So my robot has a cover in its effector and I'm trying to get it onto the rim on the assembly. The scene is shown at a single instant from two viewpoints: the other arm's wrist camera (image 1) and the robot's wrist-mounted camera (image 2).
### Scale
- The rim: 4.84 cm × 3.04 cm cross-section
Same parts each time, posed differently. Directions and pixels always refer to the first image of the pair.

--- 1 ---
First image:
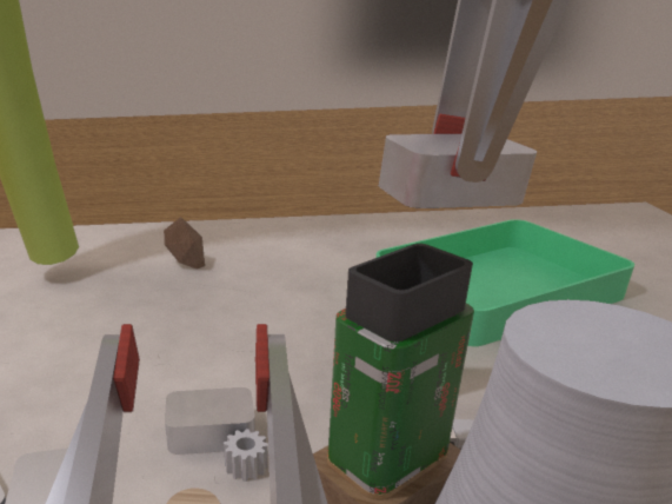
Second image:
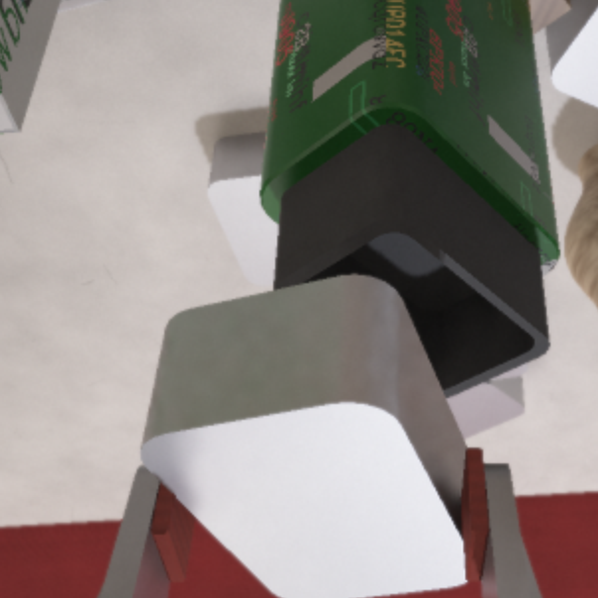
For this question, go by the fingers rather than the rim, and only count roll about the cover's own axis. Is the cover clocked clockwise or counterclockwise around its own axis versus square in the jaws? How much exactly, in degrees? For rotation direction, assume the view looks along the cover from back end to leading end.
17.7 degrees counterclockwise
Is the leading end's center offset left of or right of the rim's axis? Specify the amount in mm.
11.0 mm right
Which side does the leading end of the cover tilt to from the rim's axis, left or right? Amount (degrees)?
3.5 degrees left
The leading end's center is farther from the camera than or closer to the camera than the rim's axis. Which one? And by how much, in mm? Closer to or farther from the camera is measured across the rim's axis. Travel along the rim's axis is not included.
16.5 mm farther
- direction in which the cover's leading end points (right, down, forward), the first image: [-0.04, 0.88, 0.48]

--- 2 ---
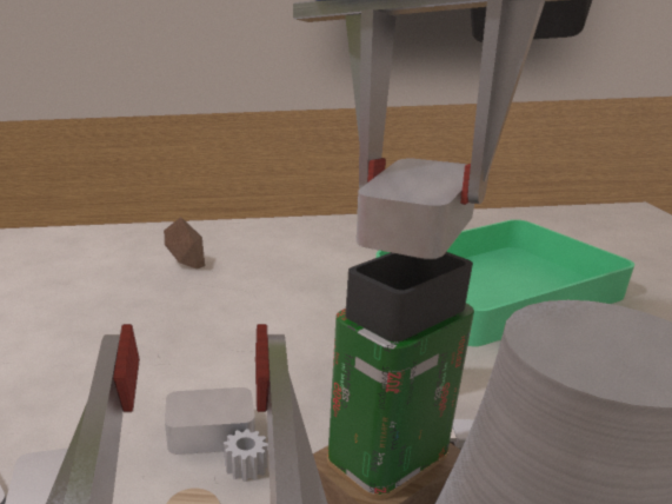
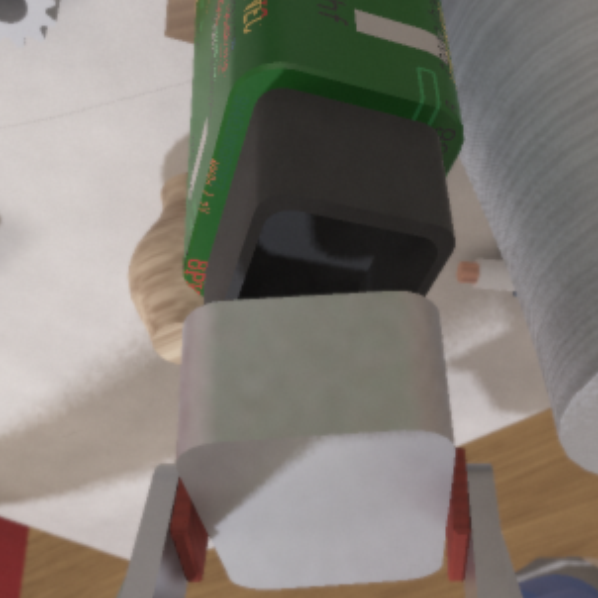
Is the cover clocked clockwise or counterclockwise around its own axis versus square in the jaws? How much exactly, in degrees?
0.6 degrees counterclockwise
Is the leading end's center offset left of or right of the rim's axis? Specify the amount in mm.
0.2 mm right
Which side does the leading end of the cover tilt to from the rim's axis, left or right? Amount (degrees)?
1.2 degrees right
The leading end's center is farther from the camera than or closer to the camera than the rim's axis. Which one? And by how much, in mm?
0.2 mm farther
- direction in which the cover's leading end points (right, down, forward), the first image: [0.06, 0.86, 0.51]
